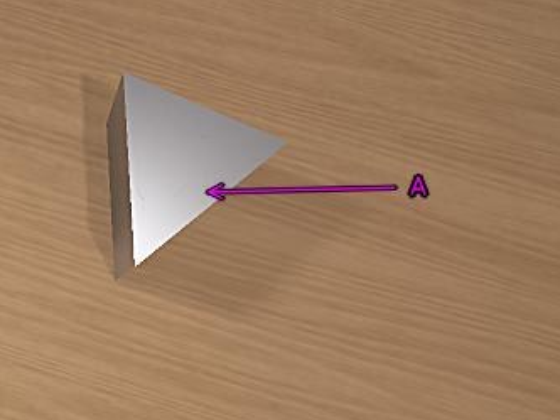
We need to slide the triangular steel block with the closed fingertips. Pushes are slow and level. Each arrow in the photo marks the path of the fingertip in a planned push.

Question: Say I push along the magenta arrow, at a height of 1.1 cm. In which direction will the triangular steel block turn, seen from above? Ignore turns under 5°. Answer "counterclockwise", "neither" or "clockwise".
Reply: counterclockwise
